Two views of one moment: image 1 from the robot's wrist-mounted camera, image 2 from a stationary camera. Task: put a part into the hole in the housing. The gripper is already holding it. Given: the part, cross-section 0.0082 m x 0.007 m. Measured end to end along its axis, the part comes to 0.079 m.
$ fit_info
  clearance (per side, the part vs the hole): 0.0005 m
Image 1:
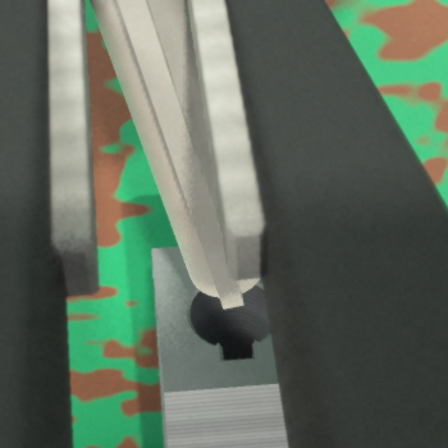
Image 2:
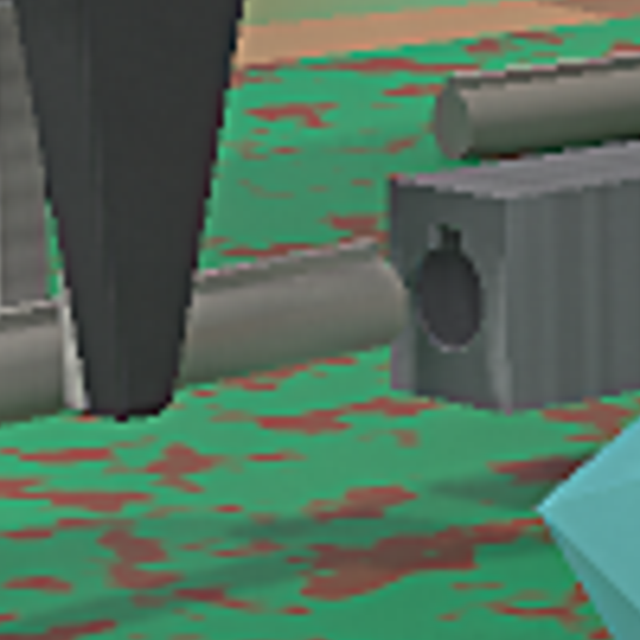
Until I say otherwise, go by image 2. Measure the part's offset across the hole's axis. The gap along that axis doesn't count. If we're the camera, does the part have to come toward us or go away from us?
away from us
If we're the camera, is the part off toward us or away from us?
toward us
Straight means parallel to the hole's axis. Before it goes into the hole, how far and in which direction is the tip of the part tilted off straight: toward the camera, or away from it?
11° away from the camera
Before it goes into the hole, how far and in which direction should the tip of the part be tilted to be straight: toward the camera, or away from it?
11° toward the camera
